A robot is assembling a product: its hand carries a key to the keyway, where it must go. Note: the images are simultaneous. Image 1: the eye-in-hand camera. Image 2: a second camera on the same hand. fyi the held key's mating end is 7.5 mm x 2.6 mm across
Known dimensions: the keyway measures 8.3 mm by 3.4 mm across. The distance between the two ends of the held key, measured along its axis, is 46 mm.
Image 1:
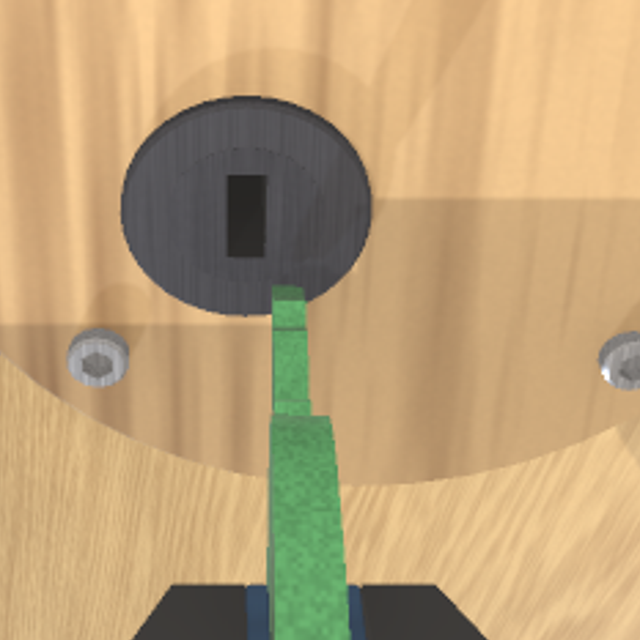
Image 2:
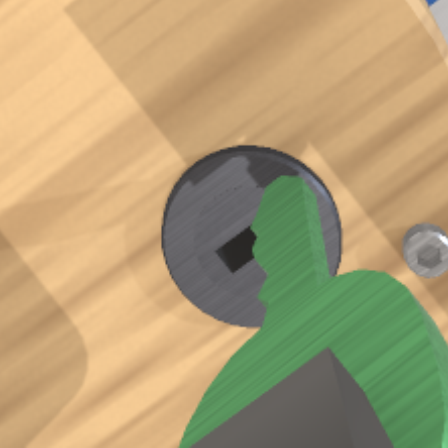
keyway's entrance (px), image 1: (246, 216)
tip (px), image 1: (287, 296)
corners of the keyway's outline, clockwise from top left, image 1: (226, 174), (267, 174), (265, 257), (226, 257)
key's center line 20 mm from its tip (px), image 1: (294, 485)
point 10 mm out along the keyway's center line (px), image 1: (247, 288)
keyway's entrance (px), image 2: (251, 242)
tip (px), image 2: (280, 190)
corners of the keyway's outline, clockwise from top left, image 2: (214, 250), (269, 210), (287, 233), (232, 273)
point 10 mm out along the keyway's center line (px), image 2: (248, 308)
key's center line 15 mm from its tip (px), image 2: (290, 286)
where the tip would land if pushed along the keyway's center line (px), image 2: (280, 182)
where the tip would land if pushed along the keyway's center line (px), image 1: (286, 287)

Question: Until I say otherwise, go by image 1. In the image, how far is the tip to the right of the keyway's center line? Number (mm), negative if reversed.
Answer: 3.1

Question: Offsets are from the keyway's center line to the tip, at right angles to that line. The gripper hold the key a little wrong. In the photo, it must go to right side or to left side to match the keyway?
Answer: Left side

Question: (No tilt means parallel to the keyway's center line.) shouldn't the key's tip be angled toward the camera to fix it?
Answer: no

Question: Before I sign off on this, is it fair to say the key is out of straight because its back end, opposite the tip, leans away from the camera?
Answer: Yes

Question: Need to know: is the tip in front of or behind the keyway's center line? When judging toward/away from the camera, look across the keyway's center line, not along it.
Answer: behind

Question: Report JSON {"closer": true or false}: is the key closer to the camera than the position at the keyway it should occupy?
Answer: {"closer": false}

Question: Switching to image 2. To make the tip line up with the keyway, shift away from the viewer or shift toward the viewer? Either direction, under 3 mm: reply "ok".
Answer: away

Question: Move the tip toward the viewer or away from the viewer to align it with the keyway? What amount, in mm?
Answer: away, 7.3 mm
